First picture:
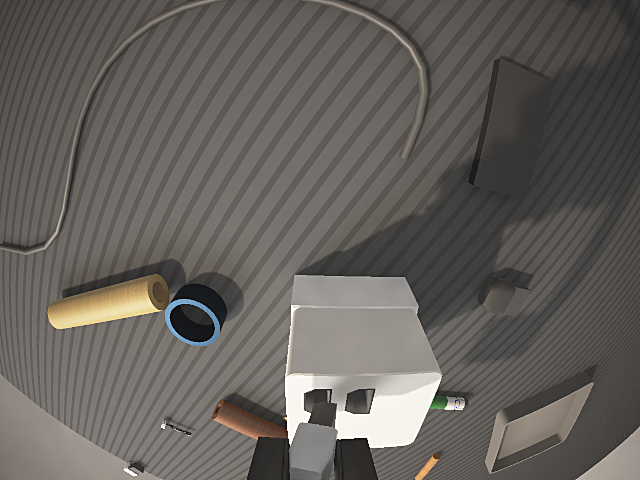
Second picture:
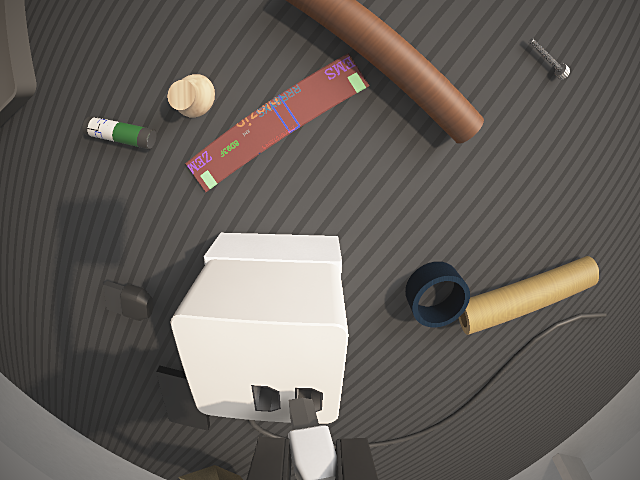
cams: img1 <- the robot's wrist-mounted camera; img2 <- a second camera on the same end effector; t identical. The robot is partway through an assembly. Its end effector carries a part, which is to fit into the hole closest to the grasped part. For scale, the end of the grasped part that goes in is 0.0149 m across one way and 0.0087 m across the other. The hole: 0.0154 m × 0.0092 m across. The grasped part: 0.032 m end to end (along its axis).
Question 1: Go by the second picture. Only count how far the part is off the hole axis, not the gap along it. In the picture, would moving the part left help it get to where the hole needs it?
No
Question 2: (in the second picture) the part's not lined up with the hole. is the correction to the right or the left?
to the right
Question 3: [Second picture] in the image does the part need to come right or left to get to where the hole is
right
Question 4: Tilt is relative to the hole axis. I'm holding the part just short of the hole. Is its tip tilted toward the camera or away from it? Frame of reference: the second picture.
Toward the camera.
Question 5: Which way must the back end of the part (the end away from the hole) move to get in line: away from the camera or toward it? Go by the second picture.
Toward it
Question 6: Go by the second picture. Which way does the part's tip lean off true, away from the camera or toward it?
Toward
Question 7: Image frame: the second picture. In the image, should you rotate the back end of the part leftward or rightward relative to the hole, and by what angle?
Leftward, 13°
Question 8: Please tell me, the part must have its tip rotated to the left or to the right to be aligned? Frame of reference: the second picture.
To the right.
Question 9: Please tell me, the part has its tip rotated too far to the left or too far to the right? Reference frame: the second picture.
Too far to the left.
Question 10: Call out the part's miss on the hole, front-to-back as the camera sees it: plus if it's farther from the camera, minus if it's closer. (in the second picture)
-2.0 mm
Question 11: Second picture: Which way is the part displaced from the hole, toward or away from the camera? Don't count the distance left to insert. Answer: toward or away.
toward
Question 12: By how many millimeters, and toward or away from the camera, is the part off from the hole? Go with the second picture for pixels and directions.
2.0 mm toward the camera.
